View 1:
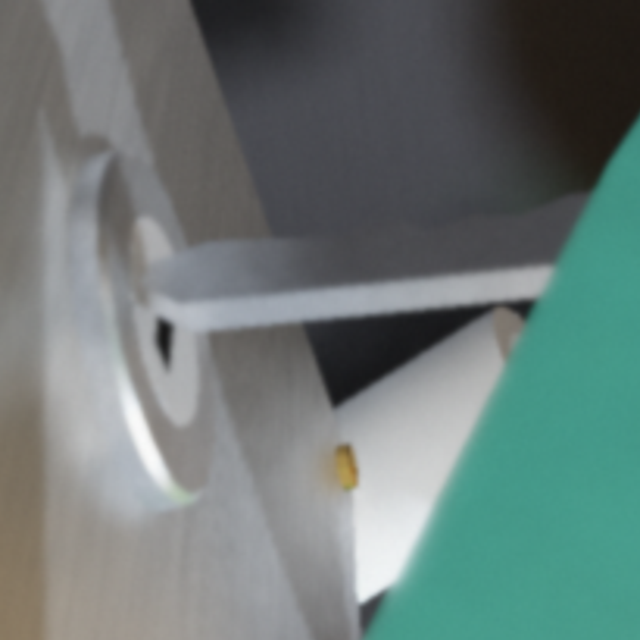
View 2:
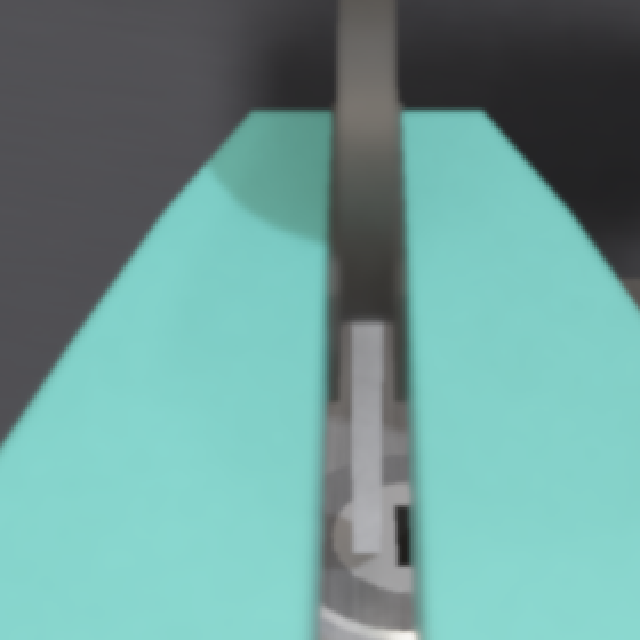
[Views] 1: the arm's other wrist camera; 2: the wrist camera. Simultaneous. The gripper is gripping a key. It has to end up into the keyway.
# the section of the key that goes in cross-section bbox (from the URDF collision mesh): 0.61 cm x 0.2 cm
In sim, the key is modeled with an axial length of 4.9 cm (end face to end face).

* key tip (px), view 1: (151, 285)
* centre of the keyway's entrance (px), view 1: (165, 319)
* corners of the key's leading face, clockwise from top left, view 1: (152, 261), (163, 288), (151, 310), (140, 283)
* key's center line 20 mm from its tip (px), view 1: (497, 249)
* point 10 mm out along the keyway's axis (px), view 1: (337, 271)
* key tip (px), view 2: (367, 542)
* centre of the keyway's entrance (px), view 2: (413, 534)
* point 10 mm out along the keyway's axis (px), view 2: (414, 413)
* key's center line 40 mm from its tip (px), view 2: (367, 93)
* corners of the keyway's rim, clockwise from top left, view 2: (394, 504), (429, 504), (434, 566), (396, 567)
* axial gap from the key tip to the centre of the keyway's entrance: 0.4 mm
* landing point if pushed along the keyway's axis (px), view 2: (367, 546)
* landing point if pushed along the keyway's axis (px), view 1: (144, 287)
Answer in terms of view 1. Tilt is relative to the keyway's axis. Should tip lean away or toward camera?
toward
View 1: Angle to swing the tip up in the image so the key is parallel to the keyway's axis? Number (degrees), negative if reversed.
-9
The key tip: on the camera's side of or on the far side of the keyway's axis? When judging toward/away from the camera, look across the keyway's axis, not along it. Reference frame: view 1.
camera's side
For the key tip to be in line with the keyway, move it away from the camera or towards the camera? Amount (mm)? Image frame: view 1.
away, 3.1 mm
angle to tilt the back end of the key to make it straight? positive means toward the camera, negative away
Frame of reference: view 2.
-16°
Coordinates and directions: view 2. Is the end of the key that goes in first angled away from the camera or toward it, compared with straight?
away
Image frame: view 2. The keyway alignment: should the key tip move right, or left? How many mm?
right, 3.5 mm
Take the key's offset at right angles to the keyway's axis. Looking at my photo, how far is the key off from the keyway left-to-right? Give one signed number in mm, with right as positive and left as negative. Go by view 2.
-3.5 mm
